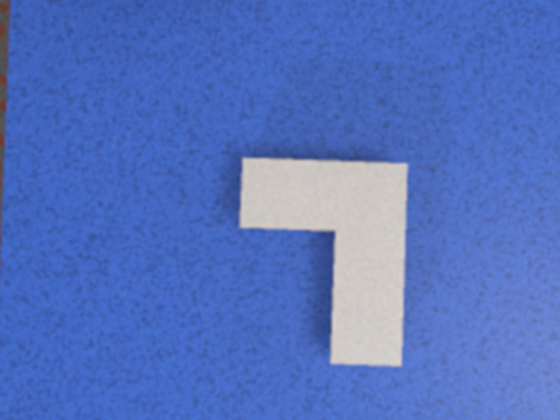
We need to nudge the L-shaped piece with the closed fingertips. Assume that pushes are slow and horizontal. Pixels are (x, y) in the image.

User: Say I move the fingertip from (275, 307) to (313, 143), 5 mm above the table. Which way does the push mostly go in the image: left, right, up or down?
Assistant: up

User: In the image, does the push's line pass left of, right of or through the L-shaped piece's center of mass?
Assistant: Left of it

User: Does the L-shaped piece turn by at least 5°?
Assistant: Yes
